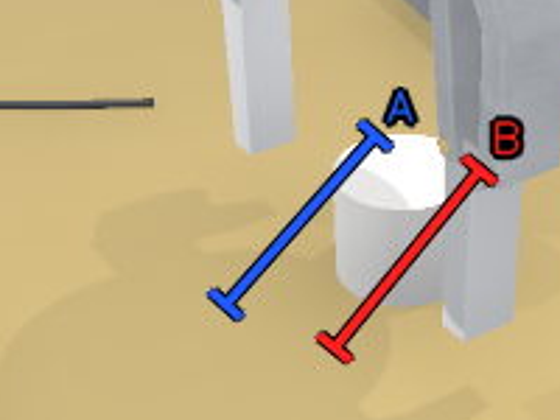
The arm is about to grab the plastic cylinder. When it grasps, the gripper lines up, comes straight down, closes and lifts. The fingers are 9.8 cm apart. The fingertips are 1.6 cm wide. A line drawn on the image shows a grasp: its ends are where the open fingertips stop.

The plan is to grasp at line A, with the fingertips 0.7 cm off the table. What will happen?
The fingers miss it, and close on air.
